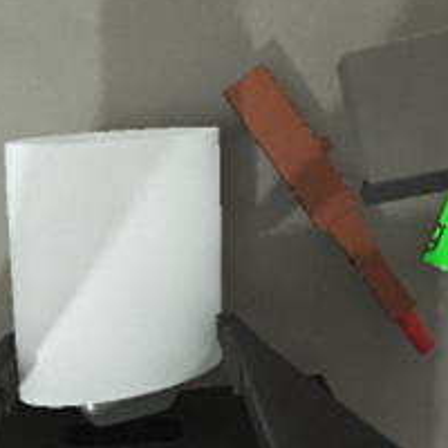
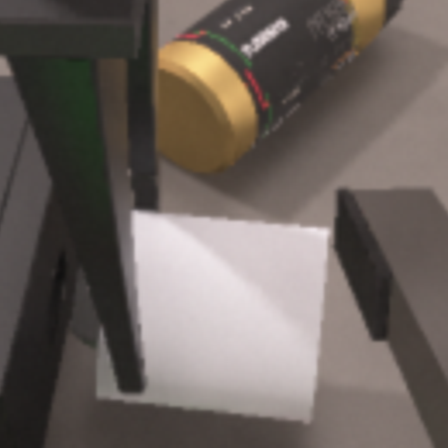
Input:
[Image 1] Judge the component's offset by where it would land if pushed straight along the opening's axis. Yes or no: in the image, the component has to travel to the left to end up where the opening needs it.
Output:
Yes
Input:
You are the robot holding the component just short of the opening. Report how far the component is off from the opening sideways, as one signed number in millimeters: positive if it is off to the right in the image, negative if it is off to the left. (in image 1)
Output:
+0.7 mm
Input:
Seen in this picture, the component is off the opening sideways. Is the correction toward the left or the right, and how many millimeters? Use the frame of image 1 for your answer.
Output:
Toward the left, 0.7 mm
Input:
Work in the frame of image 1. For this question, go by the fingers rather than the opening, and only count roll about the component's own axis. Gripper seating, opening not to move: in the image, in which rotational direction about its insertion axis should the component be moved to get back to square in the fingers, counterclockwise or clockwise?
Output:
Clockwise
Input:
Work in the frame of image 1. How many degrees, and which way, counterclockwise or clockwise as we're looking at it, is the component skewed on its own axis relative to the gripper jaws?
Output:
30 degrees counterclockwise
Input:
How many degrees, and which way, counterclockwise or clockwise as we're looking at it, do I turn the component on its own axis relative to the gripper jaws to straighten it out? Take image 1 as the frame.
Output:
30 degrees clockwise
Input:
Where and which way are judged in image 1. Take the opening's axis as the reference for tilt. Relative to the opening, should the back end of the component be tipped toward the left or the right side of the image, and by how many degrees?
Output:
Toward the left side, 3 degrees
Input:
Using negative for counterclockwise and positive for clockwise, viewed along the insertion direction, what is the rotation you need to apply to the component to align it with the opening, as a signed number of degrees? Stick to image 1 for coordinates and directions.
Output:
+29°
